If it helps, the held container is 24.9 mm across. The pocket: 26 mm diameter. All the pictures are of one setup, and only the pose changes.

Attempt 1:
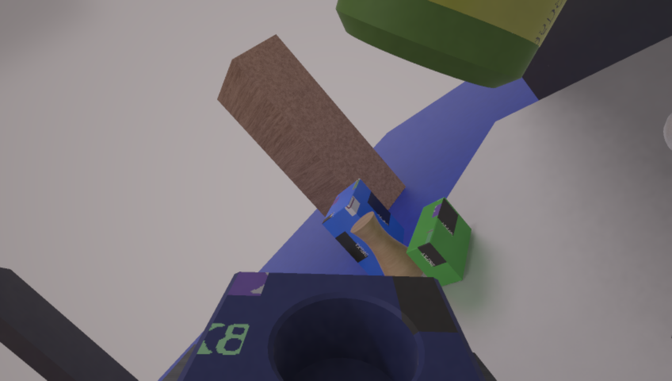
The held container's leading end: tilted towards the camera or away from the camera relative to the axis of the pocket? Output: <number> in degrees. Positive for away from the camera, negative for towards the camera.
+9
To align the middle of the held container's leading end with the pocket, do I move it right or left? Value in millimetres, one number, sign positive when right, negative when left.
-8.3
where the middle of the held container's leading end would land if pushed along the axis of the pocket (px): (392, 343)

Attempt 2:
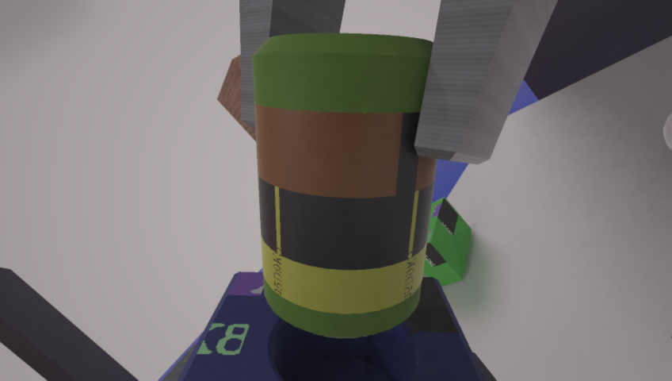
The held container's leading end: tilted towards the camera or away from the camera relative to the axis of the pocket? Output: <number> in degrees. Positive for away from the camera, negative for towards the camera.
0
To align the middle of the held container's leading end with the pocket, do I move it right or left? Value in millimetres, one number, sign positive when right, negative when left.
+1.1
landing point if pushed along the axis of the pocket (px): (339, 346)

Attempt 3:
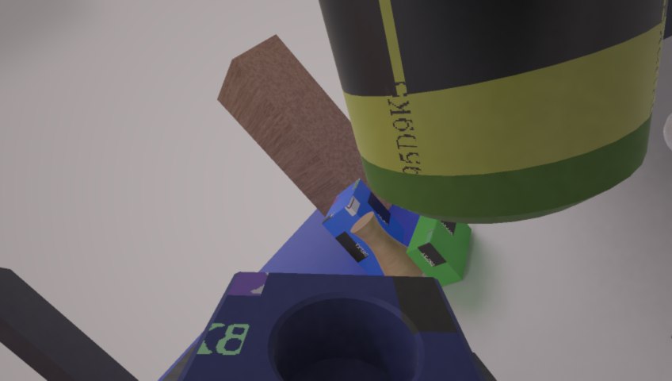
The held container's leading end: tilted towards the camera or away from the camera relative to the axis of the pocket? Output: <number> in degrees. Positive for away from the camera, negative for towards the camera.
+11
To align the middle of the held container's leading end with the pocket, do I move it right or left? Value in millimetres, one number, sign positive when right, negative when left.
-16.1

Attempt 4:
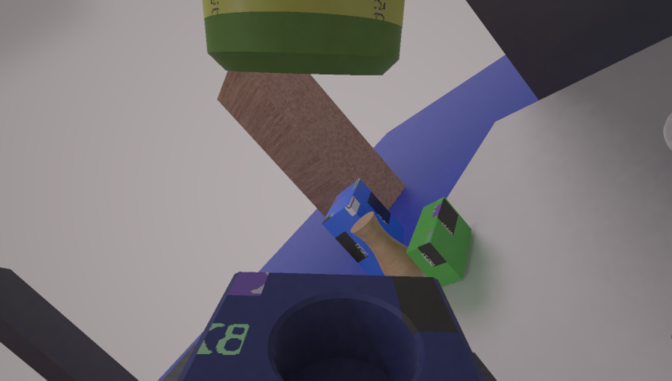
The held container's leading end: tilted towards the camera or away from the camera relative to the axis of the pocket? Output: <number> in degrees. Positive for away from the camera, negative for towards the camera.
+1
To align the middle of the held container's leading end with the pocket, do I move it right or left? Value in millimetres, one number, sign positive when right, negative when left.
+7.0
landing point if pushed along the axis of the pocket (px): (307, 338)

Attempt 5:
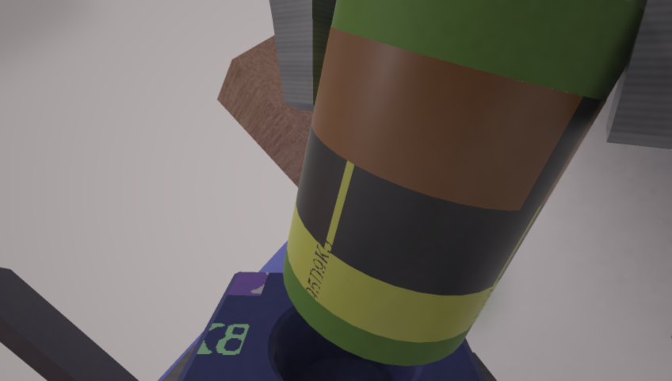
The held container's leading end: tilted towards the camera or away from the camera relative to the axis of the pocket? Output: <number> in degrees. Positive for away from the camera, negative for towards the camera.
+7
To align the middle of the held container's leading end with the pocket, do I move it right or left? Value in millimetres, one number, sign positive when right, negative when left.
-3.6

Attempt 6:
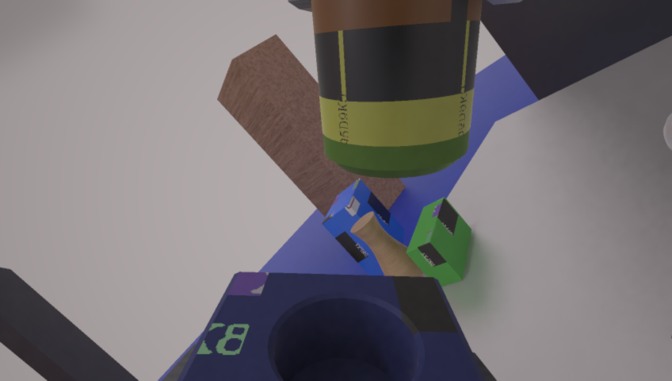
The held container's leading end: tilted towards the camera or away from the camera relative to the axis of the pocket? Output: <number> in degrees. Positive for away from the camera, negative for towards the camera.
+6
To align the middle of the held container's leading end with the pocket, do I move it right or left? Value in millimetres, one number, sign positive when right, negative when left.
-6.5
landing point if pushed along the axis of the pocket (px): (382, 301)

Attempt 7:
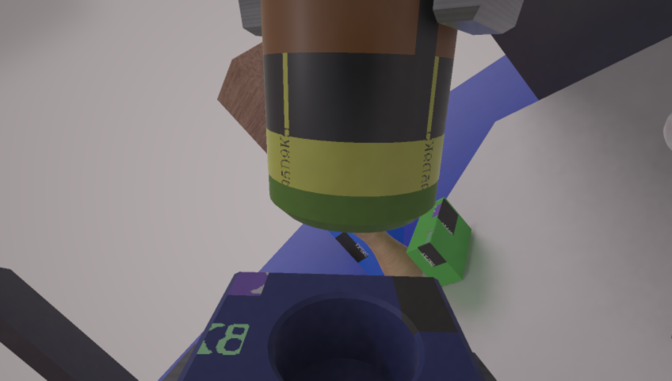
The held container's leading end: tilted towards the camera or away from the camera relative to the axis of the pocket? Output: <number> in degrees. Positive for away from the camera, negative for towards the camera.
0
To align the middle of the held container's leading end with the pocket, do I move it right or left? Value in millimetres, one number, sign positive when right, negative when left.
0.0
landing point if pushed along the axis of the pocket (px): (345, 338)

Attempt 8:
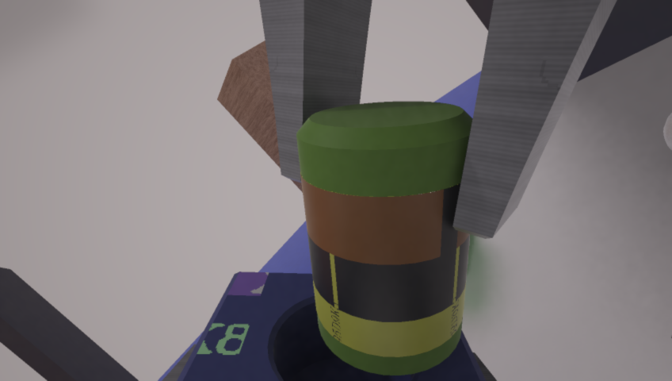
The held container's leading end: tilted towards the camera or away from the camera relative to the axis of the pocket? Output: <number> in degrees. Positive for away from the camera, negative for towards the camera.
+4
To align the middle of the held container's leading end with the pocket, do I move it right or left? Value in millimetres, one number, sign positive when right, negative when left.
-7.3
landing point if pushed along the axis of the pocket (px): (386, 335)
